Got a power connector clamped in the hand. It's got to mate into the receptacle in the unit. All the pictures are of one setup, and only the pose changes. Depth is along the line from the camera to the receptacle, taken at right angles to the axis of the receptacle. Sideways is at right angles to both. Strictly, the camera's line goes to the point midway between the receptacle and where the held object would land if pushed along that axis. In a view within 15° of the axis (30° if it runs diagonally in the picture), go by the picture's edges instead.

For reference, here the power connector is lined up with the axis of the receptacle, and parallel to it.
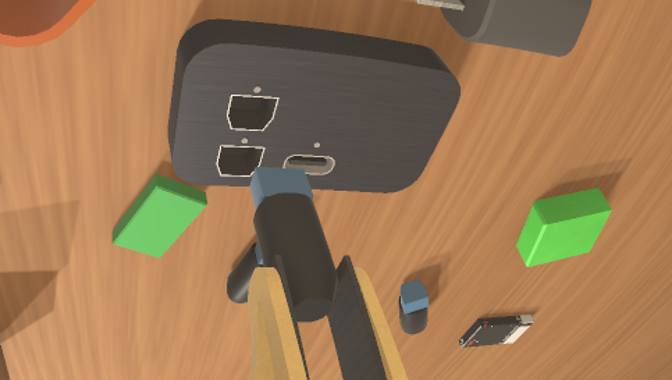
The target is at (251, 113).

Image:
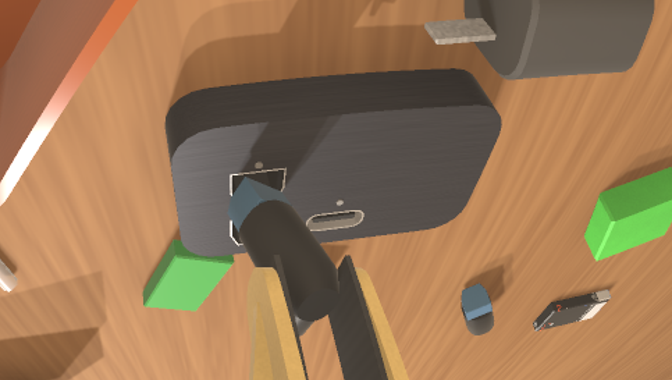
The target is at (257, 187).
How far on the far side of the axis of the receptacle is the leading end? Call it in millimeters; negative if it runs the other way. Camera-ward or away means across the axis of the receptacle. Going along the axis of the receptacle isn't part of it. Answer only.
2
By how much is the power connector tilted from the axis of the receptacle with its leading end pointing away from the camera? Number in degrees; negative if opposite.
11
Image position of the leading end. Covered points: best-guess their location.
(251, 200)

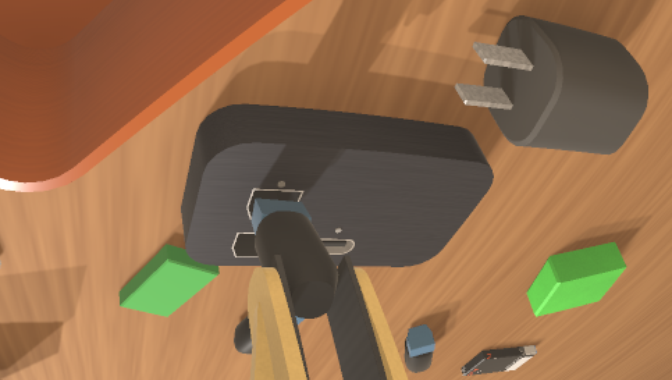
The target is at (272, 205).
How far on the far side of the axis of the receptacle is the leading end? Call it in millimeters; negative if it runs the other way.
0
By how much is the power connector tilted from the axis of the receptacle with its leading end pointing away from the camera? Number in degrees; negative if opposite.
26
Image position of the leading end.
(275, 219)

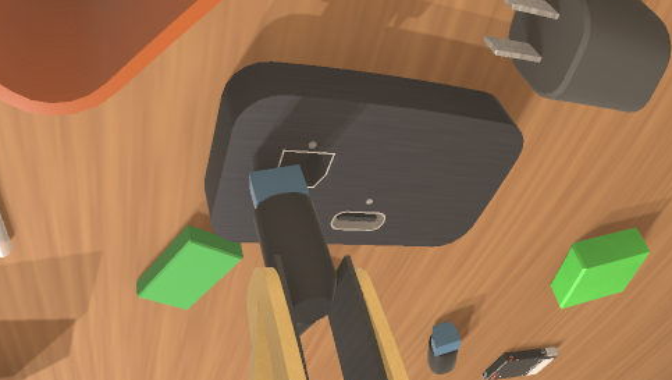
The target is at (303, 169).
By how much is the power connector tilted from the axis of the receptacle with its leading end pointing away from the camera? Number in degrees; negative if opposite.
0
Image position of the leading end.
(274, 183)
